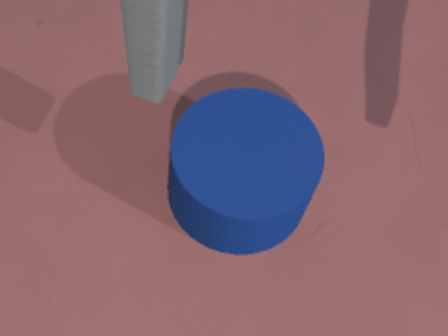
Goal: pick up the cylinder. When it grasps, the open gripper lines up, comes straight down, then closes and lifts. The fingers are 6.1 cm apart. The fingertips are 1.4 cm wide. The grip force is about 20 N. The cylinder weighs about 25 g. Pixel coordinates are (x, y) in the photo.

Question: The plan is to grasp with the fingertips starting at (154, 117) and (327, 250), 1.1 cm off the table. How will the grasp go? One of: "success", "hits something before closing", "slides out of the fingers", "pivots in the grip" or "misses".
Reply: success
